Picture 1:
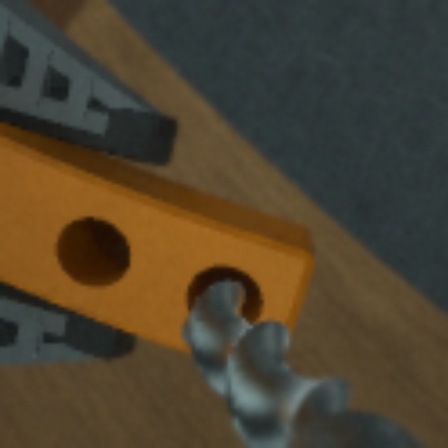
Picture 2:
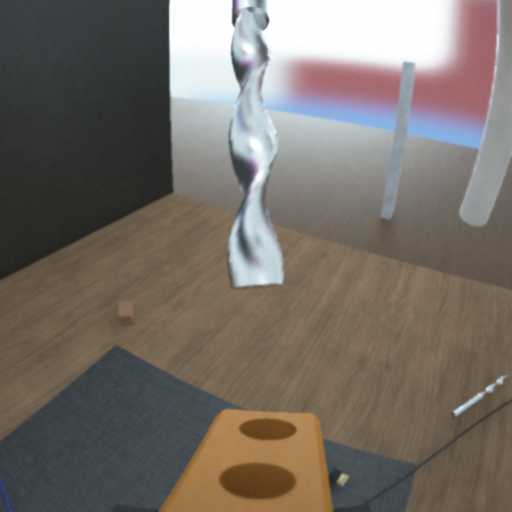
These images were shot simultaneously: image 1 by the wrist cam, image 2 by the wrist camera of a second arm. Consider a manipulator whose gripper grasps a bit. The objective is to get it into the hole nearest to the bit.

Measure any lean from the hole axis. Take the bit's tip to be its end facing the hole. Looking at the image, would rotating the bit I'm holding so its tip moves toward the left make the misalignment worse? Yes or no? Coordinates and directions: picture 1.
Yes

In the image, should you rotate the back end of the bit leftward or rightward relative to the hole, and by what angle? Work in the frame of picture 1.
Leftward, 12°

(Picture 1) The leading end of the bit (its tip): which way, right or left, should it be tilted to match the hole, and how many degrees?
Right, 12°

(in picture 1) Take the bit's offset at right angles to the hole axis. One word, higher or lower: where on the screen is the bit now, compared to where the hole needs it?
higher

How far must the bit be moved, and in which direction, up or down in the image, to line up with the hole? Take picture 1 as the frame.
2.7 mm down
